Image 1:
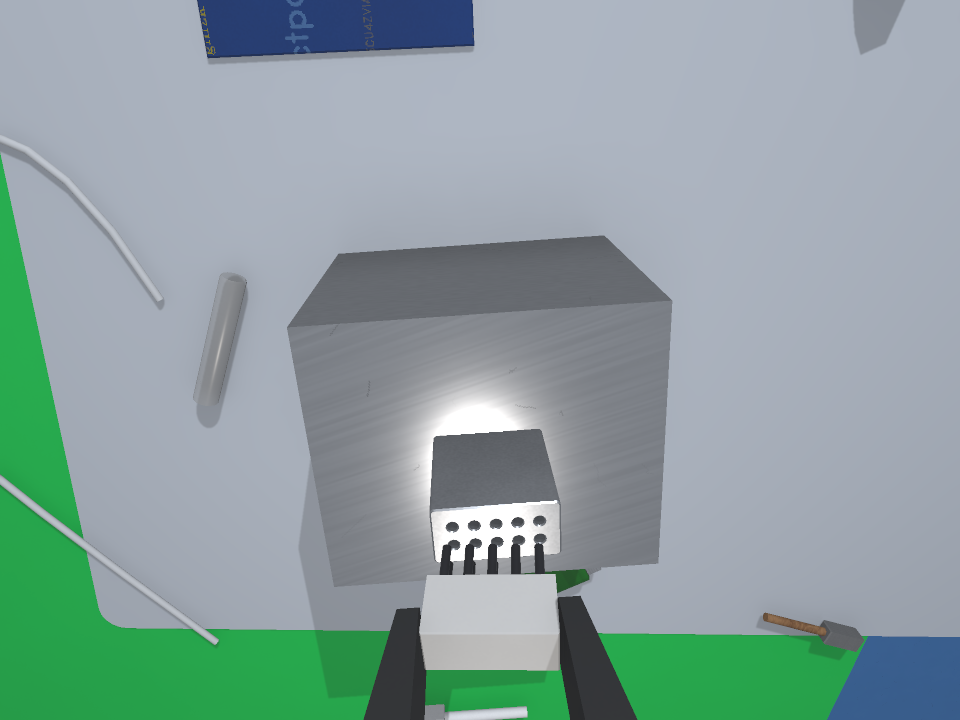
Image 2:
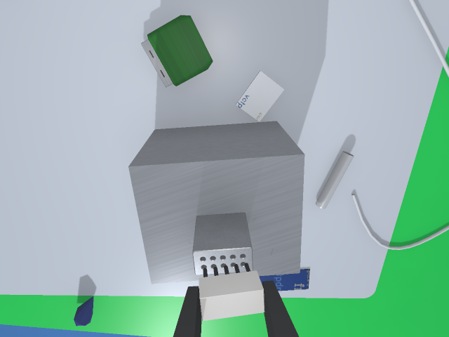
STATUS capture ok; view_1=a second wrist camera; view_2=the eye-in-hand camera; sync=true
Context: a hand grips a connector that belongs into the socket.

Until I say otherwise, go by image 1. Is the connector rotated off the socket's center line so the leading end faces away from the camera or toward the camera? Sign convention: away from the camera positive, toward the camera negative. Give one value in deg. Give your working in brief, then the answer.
If it were straight, the connector would be seen about 39° from end-on
It's seen about 47° from end-on
Its tail end leans 47 - 39 = 8° away from the camera, so its leading end points toward the camera
Answer: -8
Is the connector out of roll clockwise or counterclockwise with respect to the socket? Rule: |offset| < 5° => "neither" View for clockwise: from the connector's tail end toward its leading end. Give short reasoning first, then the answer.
Across its leading end, its midline runs from [443, 555] to [543, 554]
Matched to the socket, that would run from [443, 555] to [543, 554]
So it's rolled about 0°
Answer: neither
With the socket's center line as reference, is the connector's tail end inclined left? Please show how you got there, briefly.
Leading end at [493, 555]
20 mm back along its center line: [491, 632]
If it were straight, that would be at [499, 623]
The difference has a component of 9.1 px left
At about 5.11 px/mm, that's 9.1 / 5.11 = 1.8 mm
Its tail end leans asin(1.8 / 20) = 5° that way, so its leading end points right
Answer: Yes
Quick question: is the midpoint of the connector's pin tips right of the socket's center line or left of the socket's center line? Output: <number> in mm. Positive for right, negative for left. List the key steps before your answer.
Leading end at [493, 555], socket at [496, 533]
Gap along the axis ≈ 7.6 mm
Pushed straight in, it lands at [491, 533]
Its miss has a component of 5.2 px left
Scale that way ≈ 4.28 px/mm
Offset = 5.2 / 4.28 = 1.2 mm
Answer: -1.2
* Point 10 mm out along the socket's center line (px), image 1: [499, 561]
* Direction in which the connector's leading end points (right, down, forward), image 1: [0.05, -0.49, 0.87]
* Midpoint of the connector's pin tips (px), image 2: [226, 271]
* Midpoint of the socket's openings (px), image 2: [223, 261]
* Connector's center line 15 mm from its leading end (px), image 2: [230, 291]
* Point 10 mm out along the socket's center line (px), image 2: [223, 275]
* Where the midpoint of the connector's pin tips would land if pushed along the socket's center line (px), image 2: [225, 261]
